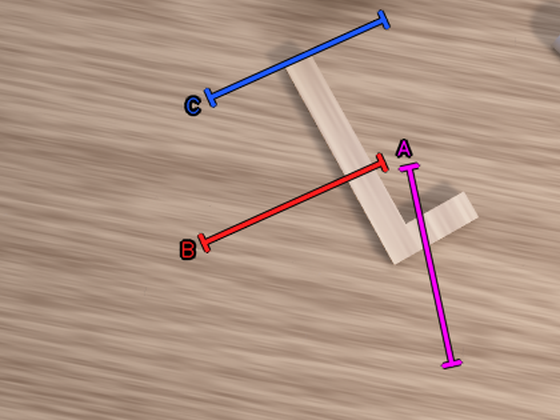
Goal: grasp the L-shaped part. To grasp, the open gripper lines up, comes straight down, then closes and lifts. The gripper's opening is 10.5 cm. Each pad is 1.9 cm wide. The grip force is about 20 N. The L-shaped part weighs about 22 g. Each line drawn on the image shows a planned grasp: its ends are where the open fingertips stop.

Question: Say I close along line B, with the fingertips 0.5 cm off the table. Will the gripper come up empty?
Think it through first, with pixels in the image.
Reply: Open fingertips: [204, 242] and [382, 162]
Way in: clear.
The fingers overlap it by 1.0 cm from their tips.
Width at the pads: 1.5 cm
Once gripped, the pads press on it head-on.
Weight: about 22 g
Center of mass: [370, 171], 0.5 cm horizontally from the middle of where it's gripped
The pads can hold that.
Answer: No
